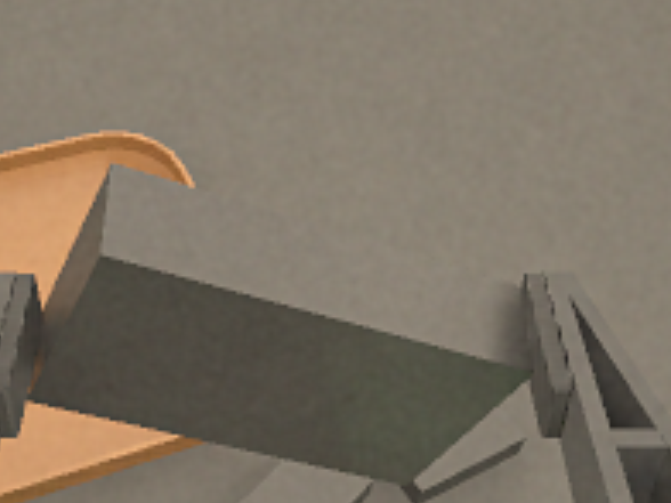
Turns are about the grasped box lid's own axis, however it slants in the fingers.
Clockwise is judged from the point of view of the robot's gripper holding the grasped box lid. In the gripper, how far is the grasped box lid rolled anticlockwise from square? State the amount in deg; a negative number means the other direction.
-24
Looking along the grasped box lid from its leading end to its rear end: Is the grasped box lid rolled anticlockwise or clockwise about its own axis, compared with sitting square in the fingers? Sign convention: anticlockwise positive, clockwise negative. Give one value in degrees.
24
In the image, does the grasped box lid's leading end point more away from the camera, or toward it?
away
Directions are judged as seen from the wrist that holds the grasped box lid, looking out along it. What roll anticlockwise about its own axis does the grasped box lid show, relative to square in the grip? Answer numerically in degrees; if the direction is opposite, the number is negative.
-24
